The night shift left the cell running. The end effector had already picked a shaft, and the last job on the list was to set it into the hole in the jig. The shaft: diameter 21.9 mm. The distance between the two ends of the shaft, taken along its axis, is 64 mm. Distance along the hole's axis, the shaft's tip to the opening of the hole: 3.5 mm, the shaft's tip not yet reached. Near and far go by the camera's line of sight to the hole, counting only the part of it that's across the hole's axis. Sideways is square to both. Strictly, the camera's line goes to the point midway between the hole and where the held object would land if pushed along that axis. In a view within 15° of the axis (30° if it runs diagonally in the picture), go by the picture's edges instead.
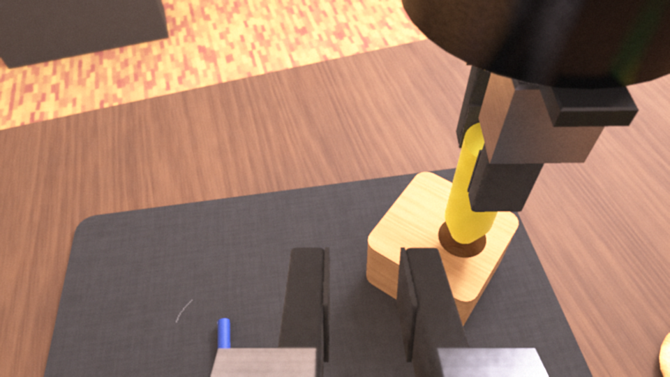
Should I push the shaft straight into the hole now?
Yes. It's lined up and straight, so guide it straight in.
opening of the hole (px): x=462, y=237
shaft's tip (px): x=463, y=233
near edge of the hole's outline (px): x=455, y=256
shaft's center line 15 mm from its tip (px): x=469, y=215
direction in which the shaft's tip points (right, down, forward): [0.03, 0.61, 0.79]
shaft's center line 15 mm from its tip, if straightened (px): x=469, y=215
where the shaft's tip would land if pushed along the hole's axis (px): x=462, y=237
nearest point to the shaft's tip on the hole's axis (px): x=463, y=233
